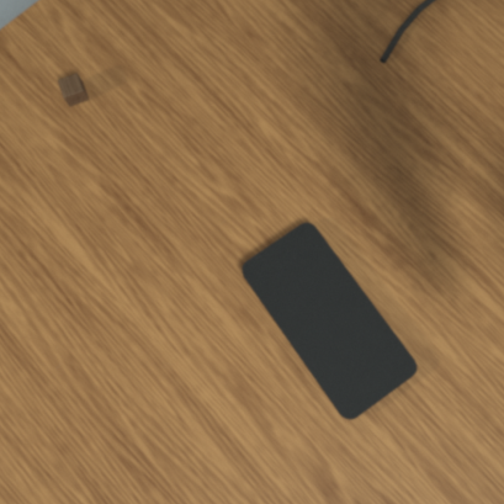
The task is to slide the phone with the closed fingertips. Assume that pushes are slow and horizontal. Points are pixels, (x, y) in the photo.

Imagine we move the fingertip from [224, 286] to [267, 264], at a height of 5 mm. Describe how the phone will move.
It slides, and turns clockwise by about 15° (seen from above).
